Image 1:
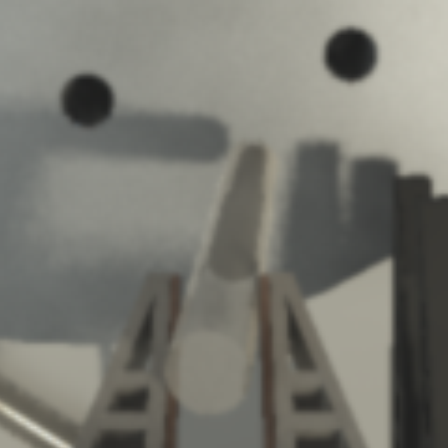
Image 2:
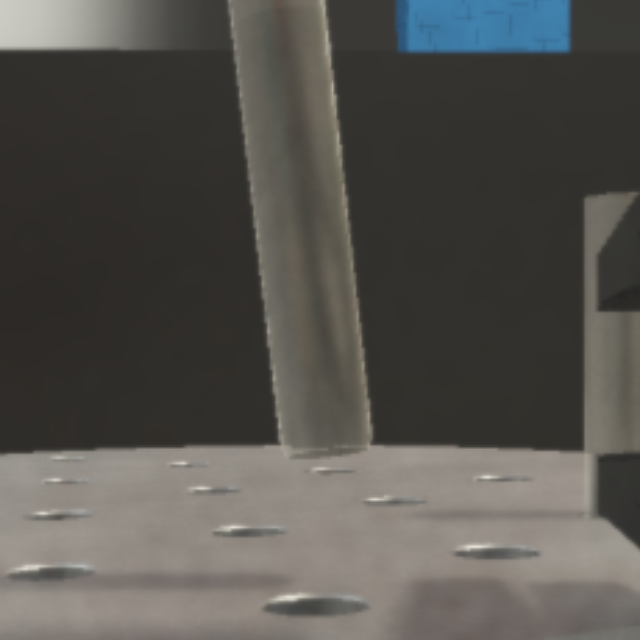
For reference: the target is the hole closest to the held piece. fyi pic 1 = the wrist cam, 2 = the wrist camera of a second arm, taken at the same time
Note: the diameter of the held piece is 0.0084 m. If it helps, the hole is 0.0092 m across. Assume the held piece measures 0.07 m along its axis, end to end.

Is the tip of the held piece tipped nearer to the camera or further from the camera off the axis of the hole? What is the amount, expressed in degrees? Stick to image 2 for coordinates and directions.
1 degree further
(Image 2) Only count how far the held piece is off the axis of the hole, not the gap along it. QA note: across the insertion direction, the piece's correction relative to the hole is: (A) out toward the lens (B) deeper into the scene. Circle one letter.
A
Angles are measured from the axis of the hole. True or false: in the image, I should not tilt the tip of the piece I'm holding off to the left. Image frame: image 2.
False
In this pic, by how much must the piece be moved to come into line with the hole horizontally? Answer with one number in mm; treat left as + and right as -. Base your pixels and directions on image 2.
+1 mm
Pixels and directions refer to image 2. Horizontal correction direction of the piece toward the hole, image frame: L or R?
L
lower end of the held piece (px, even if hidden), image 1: (252, 163)
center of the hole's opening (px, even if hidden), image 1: (242, 207)
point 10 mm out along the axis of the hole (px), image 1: (243, 226)
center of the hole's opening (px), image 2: (315, 604)
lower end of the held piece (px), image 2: (327, 453)
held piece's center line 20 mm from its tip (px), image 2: (302, 233)
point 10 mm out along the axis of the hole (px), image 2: (312, 487)
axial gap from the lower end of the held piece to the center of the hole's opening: 12 mm
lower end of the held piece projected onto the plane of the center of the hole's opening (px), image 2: (330, 581)
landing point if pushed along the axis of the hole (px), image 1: (250, 144)
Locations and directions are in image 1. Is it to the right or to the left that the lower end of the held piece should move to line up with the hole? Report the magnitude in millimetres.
2 mm left
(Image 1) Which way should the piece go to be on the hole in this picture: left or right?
left
